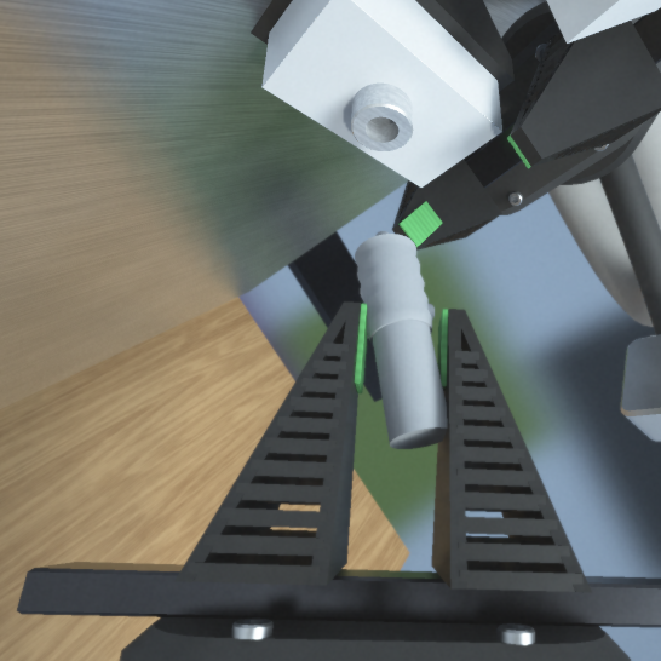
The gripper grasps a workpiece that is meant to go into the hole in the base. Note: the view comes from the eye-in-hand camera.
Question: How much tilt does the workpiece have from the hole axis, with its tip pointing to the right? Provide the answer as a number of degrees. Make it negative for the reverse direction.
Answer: -9.1
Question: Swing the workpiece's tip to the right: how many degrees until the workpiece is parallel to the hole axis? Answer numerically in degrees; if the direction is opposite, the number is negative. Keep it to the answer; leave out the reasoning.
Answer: 9.1
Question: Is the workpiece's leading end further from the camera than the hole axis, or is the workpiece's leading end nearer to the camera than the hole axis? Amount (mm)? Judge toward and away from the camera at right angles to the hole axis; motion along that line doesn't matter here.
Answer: 5 mm further
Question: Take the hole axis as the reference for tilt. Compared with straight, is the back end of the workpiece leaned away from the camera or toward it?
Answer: Toward the camera
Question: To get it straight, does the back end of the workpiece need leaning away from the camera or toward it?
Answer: Away from the camera
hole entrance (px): [382, 130]
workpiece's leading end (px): [382, 235]
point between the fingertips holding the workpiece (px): [404, 314]
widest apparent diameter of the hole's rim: 33 px
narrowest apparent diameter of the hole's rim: 25 px
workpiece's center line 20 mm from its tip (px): [397, 316]
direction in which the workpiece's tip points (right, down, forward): [-0.20, -0.88, 0.44]
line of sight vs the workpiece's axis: 50.3 degrees
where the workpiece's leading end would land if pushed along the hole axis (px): [383, 147]
